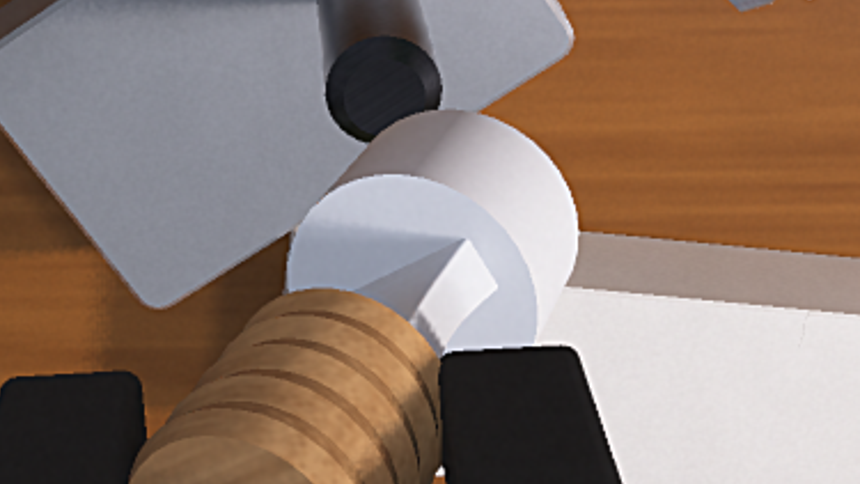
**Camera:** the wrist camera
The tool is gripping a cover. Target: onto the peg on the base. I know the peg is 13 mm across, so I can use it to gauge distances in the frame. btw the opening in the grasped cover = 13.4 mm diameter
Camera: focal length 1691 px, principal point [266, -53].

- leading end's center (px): [461, 220]
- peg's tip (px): [384, 97]
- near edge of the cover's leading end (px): [442, 108]
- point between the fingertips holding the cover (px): [291, 413]
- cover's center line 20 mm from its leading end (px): [395, 316]
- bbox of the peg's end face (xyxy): [343, 59, 425, 135]
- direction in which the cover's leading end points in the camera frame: [0.37, -0.25, 0.89]
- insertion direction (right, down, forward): [0.00, -0.29, 0.96]
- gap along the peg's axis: 31.0 mm
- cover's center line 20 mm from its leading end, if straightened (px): [488, 329]
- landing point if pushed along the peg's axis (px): [430, 95]

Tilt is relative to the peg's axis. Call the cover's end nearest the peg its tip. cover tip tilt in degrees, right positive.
21

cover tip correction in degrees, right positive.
-21

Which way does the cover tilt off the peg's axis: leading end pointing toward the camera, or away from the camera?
away

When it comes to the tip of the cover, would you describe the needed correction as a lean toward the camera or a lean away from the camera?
Toward
